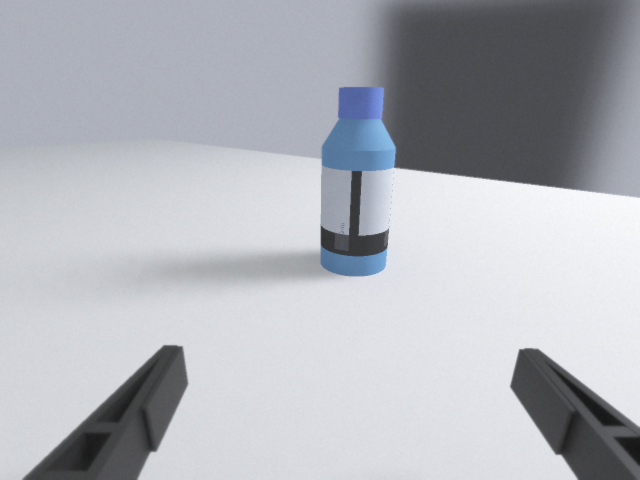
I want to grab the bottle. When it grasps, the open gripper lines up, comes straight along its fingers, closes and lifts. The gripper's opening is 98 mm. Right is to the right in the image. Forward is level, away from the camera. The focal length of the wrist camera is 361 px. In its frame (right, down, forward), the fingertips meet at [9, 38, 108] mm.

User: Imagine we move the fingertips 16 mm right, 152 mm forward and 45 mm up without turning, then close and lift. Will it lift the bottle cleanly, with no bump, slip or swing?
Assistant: Yes.

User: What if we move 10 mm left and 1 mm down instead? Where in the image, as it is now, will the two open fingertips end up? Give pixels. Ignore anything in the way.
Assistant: [154, 368] and [480, 371]

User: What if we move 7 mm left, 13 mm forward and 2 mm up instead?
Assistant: [178, 333] and [475, 335]

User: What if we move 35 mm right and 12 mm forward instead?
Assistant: [305, 341] and [601, 344]
